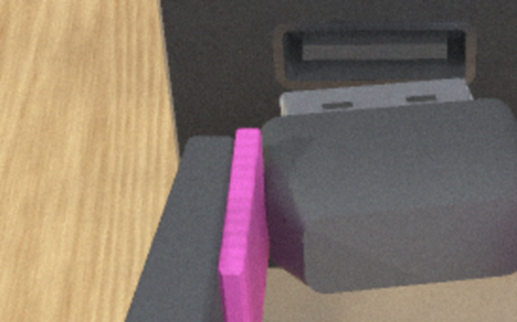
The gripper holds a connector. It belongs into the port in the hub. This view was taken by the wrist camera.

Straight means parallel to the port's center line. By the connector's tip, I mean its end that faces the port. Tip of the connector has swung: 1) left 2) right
1
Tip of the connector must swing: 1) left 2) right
2
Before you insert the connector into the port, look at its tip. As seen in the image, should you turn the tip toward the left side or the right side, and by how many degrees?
The right side, 9 degrees
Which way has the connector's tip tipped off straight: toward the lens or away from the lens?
Away from the lens, by 7°.
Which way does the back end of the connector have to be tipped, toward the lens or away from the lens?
Away from the lens
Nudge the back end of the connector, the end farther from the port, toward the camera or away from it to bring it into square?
Away from it
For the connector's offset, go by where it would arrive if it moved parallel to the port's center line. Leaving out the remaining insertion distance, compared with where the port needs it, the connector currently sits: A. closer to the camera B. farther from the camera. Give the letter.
B
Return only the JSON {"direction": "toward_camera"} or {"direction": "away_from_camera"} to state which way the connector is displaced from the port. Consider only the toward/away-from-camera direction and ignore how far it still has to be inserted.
{"direction": "away_from_camera"}
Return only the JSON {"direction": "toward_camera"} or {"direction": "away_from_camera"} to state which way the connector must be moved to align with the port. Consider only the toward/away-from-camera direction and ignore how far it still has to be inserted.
{"direction": "toward_camera"}
